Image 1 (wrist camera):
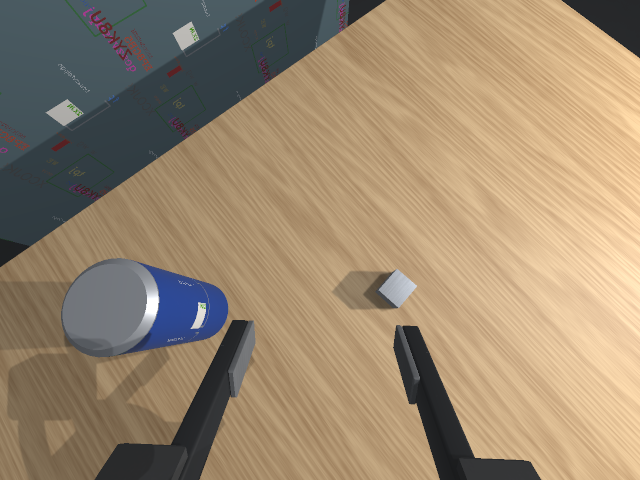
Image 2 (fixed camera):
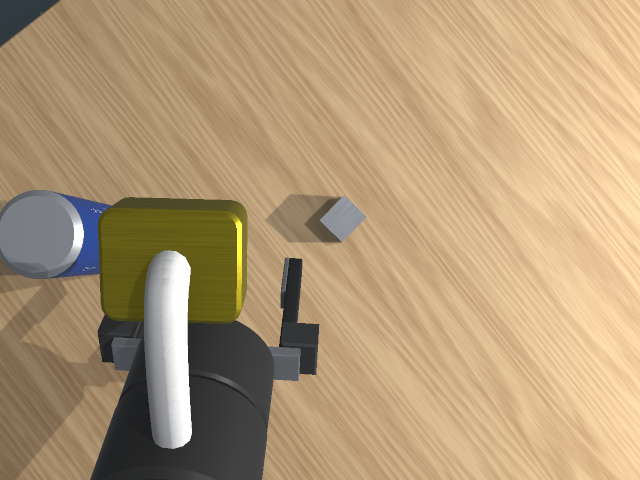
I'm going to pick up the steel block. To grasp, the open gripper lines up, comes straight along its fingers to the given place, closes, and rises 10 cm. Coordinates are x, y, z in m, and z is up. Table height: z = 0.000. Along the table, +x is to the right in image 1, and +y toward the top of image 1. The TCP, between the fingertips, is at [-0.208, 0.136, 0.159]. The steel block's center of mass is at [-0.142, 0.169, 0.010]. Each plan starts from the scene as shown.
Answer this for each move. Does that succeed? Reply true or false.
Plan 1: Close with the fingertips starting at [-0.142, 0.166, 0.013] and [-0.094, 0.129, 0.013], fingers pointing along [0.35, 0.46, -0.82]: false
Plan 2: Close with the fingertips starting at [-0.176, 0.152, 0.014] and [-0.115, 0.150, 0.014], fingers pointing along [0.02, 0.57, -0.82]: false
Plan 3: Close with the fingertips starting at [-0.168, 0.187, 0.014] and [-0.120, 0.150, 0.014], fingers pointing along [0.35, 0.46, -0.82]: true
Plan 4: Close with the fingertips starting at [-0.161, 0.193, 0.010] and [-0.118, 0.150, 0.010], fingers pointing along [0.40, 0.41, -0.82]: true
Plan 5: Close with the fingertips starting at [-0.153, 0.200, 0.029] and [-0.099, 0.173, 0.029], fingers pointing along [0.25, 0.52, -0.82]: false
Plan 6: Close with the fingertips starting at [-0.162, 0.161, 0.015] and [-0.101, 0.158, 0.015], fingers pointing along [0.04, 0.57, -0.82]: false
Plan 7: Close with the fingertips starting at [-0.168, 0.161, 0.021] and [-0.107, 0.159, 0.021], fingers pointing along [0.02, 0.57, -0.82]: false
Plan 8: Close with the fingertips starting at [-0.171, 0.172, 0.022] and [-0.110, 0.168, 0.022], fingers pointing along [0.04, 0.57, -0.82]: false
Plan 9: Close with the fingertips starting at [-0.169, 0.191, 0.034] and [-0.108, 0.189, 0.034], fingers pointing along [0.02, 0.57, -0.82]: false
